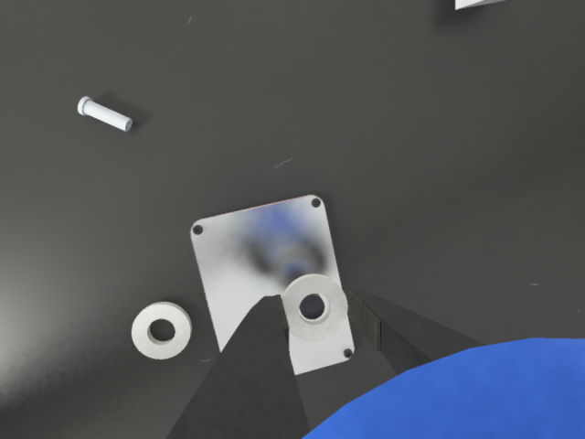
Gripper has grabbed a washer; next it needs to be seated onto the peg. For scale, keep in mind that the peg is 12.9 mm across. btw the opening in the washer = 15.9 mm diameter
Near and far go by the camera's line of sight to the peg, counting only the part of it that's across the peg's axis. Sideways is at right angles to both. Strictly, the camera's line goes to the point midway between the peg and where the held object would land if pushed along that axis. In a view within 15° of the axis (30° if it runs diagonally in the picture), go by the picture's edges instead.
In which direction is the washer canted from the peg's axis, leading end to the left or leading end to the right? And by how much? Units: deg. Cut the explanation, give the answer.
0 degrees

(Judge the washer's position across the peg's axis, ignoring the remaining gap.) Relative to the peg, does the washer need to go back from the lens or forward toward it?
Back from the lens, 1 mm.
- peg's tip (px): (312, 307)
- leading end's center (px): (313, 305)
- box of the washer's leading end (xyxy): [280, 273, 344, 337]
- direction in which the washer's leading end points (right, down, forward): [-0.12, -0.08, 0.99]
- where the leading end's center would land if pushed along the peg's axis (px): (312, 304)
